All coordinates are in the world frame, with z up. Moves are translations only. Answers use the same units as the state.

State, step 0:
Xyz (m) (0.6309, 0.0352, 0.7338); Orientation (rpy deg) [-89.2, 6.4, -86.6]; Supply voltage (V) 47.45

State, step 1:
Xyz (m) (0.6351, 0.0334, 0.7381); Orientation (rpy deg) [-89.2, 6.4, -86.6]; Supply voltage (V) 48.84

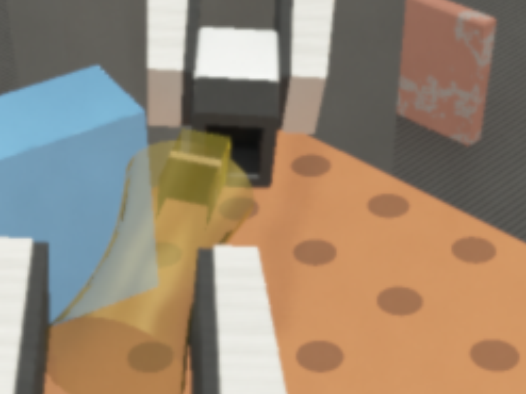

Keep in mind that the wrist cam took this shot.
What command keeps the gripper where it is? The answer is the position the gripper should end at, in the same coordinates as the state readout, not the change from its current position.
(0.6351, 0.0334, 0.7381)
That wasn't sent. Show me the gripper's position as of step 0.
(0.6309, 0.0352, 0.7338)
